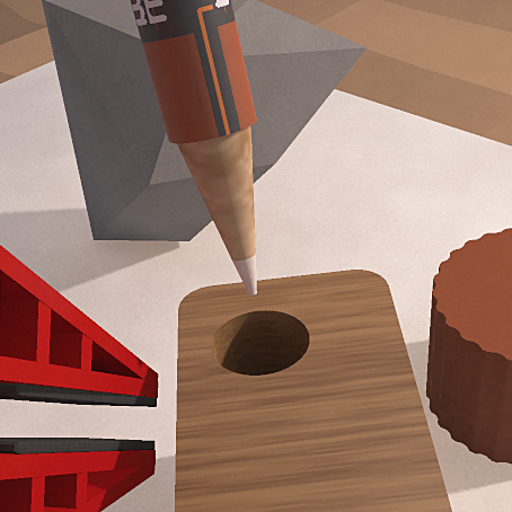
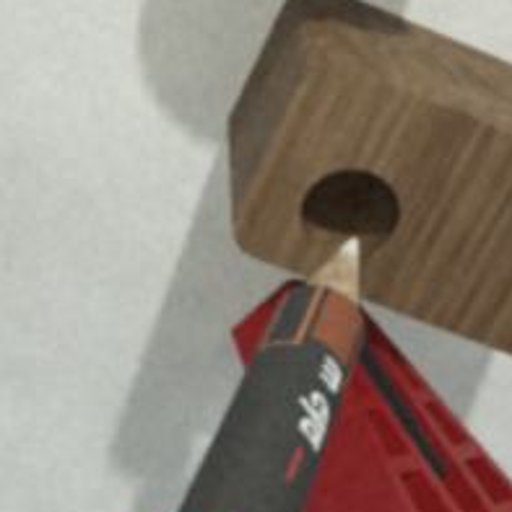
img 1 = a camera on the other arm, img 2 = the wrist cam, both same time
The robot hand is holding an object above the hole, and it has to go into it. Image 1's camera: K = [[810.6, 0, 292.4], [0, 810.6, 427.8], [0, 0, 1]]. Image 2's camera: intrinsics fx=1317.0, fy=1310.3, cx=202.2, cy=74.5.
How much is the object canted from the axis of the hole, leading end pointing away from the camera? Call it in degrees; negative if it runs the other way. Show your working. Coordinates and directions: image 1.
If it were straight, the object would be seen about 53° from end-on
It's seen about 69° from end-on
Its back end leans 69 - 53 = 16° away from the camera, so its leading end points toward the camera
Answer: -16
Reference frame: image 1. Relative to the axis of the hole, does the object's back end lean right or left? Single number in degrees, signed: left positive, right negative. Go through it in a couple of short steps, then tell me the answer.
Leading end at (252, 293)
30 mm back along its center line: (202, 87)
If it were straight, that would be at (226, 102)
The difference has a component of 22.8 px left
At about 7.68 px/mm, that's 22.8 / 7.68 = 3.0 mm
Its back end leans asin(3.0 / 30) = 6° that way, so its leading end points right
Answer: 6
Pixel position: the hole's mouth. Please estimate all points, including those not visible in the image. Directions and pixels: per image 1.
(260, 341)
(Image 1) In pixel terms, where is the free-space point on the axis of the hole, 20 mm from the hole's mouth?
(245, 235)
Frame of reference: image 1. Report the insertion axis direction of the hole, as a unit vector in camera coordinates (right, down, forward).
[0.07, 0.69, 0.72]
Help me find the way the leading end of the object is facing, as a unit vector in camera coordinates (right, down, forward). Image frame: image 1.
[0.20, 0.84, 0.50]
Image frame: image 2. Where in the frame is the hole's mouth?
(349, 214)
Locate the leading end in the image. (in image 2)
(353, 242)
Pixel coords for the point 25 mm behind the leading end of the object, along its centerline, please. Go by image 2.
(318, 326)
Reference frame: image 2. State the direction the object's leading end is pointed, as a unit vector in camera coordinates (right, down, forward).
[0.29, -0.35, 0.89]
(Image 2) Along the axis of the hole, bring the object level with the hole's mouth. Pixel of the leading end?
(347, 213)
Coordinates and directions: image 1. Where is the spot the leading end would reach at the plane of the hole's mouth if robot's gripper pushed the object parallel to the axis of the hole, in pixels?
(259, 340)
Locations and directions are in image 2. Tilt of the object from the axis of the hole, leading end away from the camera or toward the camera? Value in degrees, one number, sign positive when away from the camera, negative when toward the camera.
5
